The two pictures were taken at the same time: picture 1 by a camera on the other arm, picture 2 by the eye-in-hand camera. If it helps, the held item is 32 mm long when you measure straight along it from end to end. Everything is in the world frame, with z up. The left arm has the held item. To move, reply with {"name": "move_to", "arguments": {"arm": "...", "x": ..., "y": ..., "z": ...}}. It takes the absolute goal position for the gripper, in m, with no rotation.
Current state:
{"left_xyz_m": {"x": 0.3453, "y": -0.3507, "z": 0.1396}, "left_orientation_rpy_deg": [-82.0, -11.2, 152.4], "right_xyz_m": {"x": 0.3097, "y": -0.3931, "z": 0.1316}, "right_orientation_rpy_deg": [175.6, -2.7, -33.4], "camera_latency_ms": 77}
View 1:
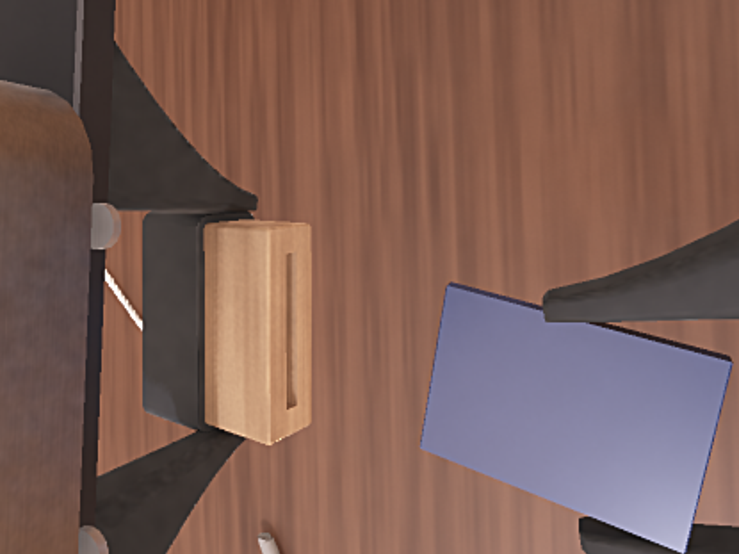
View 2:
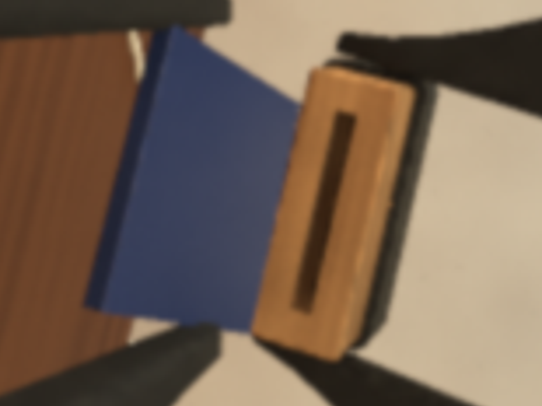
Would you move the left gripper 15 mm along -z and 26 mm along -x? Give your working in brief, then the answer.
Now at {"x": 0.3453, "y": -0.3507, "z": 0.1396}
Move by {"x": -0.0260, "y": 0.0000, "z": -0.0150}
x: 0.3453 - 0.0260 = 0.3193
y: -0.3507 + 0.0000 = -0.3507
z: 0.1396 - 0.0150 = 0.1246
So: {"name": "move_to", "arguments": {"arm": "left", "x": 0.3193, "y": -0.3507, "z": 0.1246}}
